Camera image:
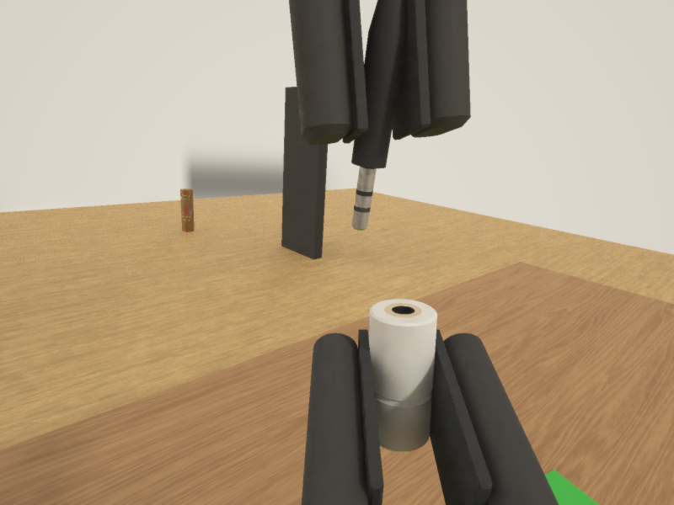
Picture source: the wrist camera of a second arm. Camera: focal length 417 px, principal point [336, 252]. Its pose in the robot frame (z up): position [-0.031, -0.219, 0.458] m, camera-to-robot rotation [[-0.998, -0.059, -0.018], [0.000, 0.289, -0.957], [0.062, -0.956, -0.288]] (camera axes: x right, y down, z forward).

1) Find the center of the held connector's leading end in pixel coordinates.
[359, 228]
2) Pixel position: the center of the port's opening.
[403, 310]
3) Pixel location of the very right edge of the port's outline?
[414, 310]
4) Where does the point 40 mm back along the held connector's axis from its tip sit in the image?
[389, 21]
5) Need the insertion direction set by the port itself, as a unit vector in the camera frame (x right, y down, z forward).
[0.00, 0.97, 0.25]
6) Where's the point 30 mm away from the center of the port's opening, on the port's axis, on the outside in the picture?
[410, 143]
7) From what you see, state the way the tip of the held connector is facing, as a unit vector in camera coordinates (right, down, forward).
[-0.12, 0.92, 0.38]
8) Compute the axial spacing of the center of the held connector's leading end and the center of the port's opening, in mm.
12.1 mm
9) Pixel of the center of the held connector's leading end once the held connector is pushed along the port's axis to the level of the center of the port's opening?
[358, 281]
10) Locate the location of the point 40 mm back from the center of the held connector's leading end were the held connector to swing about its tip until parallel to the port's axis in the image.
[361, 26]
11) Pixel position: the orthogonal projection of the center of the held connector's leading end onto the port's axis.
[405, 247]
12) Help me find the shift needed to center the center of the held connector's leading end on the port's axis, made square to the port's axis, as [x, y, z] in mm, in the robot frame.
[-7.4, 17.1, 1.1]
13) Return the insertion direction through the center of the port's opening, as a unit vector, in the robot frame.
[-0.06, 0.04, -1.00]
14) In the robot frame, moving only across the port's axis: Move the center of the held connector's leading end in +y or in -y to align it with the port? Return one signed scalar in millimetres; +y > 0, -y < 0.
17.1
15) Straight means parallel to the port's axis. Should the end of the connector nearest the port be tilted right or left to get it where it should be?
right
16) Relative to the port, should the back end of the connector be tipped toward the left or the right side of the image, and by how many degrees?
Toward the left side, 7.6 degrees
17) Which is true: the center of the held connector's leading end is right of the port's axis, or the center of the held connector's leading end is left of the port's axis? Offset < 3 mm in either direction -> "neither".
left
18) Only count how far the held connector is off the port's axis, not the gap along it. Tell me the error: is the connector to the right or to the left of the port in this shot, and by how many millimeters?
To the left, 9.2 millimeters
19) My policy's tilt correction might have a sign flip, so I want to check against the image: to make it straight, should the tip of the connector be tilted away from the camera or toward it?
The tip should be tilted toward the camera.
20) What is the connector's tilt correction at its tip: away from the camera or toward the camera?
The tip needs 7.3° toward the camera.
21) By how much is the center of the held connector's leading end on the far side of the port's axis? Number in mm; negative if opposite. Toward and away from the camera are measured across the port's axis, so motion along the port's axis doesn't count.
16.2
